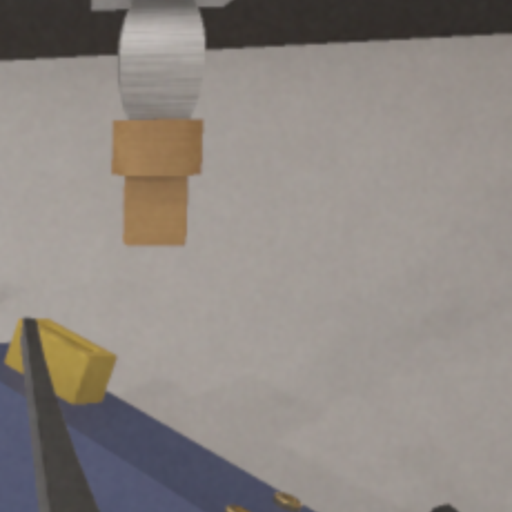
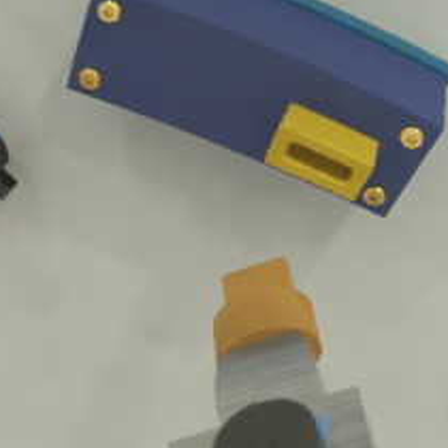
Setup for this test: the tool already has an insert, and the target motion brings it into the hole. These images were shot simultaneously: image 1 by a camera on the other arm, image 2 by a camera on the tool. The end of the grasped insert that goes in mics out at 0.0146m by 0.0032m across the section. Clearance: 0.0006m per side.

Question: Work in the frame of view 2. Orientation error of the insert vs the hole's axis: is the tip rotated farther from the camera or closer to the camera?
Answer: Farther
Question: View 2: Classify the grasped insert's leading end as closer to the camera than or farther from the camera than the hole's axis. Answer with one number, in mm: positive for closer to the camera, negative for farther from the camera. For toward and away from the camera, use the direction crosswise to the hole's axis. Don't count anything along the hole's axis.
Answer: -15.5
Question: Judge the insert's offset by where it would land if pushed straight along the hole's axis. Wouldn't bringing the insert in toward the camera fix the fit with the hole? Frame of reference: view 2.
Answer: Yes
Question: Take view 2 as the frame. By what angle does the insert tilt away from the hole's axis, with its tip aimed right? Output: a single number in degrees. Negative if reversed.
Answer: -15.7
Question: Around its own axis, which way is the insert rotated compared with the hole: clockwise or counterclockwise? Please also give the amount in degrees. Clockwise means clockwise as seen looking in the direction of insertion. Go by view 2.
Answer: 39.4° counterclockwise
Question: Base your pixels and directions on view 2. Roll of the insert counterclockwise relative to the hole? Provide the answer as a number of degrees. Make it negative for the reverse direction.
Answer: 39.4
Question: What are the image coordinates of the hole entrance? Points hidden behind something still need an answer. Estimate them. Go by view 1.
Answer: (67, 336)
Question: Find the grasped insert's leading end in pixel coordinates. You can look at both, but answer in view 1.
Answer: (154, 244)
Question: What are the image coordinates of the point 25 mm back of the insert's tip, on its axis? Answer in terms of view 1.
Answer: (157, 137)
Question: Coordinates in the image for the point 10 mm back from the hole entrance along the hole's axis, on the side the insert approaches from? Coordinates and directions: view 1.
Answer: (80, 296)
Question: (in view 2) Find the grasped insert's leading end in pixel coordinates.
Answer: (255, 270)
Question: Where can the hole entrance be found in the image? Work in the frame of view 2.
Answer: (318, 164)
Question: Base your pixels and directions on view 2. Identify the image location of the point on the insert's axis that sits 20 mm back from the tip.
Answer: (264, 329)
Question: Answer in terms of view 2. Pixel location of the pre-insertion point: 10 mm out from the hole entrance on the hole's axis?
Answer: (311, 186)
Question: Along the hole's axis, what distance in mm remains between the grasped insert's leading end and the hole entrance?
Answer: 25.1 mm
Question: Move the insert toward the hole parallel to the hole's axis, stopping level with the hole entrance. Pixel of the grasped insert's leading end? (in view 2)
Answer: (276, 207)
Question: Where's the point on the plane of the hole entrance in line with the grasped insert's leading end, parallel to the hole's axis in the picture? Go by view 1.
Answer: (120, 341)
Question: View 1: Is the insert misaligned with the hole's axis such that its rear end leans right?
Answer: No
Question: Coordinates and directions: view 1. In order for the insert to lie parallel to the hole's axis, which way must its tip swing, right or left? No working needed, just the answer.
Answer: Left
